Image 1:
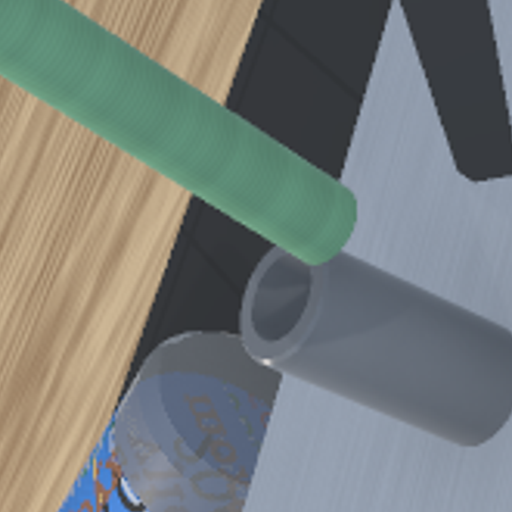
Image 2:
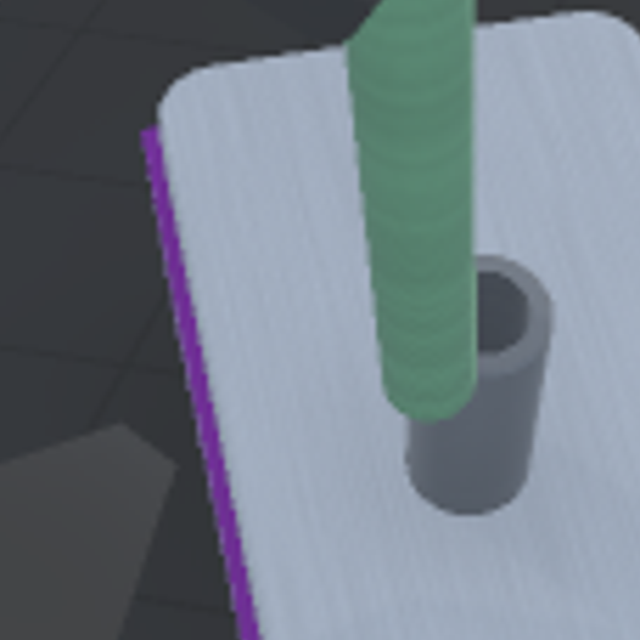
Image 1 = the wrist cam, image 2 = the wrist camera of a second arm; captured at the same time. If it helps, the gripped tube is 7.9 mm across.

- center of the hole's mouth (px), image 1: (281, 296)
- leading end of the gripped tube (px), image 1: (326, 224)
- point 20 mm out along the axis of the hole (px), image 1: (122, 226)
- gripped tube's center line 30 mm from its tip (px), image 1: (104, 83)
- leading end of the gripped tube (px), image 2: (429, 377)
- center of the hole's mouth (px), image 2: (482, 311)
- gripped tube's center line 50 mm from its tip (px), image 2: (409, 35)
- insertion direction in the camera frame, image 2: [-0.11, 0.48, 0.87]
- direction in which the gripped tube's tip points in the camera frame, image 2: [-0.06, 0.40, 0.91]
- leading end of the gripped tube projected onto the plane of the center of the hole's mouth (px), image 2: (428, 390)
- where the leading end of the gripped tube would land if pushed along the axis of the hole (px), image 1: (342, 232)
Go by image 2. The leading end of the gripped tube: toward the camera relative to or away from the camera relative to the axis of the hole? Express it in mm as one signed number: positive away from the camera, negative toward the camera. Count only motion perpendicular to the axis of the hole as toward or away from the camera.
-8
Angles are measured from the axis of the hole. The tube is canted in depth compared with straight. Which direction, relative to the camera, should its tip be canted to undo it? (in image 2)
Toward the camera
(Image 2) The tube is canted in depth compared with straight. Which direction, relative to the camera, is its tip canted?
Away from the camera
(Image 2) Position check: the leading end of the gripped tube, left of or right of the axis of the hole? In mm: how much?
left, 4 mm
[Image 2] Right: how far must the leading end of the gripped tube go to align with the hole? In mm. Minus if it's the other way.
4
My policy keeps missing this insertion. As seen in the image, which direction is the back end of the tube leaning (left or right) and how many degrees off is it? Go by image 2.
Left, 2 degrees
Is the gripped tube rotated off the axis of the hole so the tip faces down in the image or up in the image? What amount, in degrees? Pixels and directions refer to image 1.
down, 5 deg
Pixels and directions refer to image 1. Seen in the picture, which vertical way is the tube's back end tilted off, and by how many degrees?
Up, 5°
